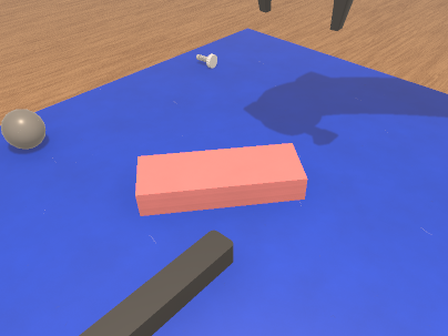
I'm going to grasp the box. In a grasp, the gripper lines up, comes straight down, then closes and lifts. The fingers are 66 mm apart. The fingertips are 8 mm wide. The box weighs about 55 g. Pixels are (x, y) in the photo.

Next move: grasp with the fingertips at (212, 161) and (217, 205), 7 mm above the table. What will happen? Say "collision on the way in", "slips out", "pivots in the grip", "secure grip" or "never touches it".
secure grip
